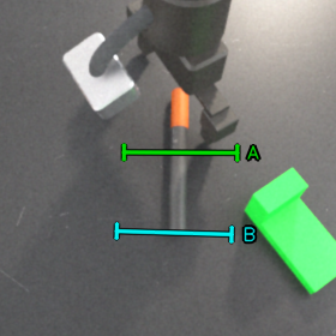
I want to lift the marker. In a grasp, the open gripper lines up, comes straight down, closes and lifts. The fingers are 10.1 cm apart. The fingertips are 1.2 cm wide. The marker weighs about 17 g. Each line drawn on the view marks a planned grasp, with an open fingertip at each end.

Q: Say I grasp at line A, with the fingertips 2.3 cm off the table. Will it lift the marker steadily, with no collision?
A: No.
